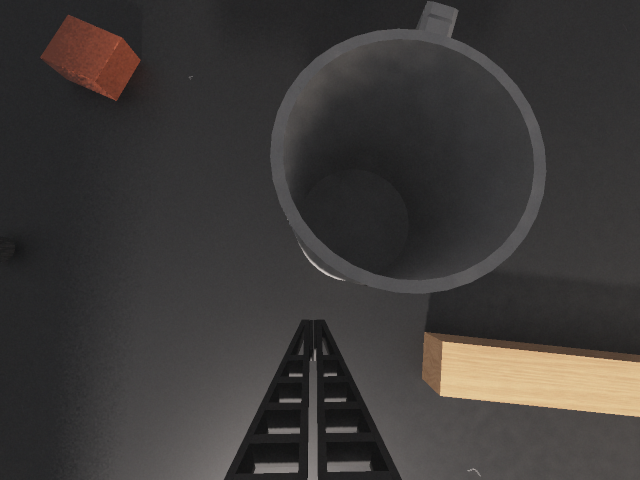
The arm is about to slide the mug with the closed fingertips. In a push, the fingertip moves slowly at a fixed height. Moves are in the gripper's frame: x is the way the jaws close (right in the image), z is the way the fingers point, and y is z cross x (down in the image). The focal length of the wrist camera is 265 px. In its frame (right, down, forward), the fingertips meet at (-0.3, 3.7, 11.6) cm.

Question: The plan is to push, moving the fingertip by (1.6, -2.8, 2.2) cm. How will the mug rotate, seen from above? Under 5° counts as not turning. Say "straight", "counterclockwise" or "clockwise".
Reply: straight

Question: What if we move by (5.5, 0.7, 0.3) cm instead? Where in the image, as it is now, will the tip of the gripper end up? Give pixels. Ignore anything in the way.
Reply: (432, 331)

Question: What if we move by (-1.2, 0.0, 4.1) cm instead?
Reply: (292, 269)

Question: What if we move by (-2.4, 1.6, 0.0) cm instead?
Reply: (260, 350)
